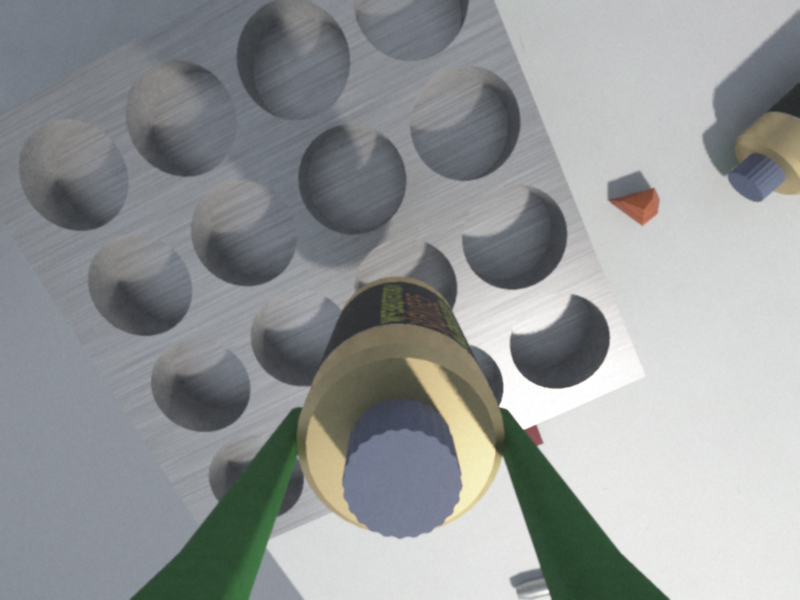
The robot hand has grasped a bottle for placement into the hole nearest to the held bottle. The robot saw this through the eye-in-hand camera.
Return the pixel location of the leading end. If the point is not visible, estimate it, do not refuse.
[396, 334]
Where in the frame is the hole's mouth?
[405, 289]
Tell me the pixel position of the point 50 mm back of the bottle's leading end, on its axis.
[399, 396]
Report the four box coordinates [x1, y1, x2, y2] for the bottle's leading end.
[343, 282, 450, 385]
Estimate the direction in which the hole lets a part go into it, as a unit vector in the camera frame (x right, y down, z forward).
[-0.01, -0.23, 0.97]
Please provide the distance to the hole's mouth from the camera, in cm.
20.3 cm
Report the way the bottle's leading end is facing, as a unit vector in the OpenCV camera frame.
[-0.02, -0.21, 0.98]
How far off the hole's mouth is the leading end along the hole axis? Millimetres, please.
Unclear from nearly end-on: roughly 35 to 56 mm. A side view would settle it.
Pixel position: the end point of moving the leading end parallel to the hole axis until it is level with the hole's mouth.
[396, 305]
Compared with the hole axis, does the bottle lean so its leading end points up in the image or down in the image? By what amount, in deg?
Down, 1°
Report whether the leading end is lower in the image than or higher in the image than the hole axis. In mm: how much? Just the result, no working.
Lower, 6.1 mm
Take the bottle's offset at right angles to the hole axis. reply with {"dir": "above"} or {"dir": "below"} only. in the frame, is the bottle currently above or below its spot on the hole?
{"dir": "below"}
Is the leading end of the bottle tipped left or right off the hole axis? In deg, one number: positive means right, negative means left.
-1
